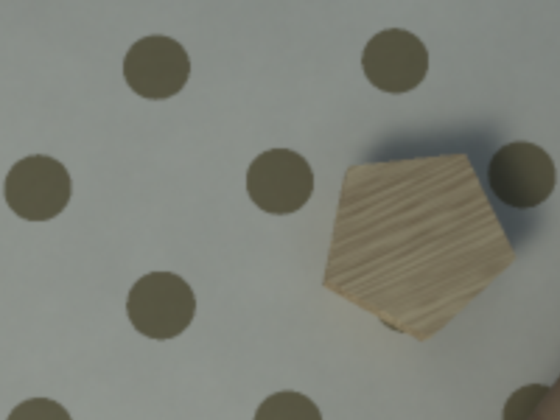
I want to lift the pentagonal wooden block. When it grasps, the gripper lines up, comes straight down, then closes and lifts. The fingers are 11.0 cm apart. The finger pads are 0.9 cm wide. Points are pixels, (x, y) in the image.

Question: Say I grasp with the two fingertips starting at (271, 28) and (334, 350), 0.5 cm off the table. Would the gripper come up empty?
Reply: Yes
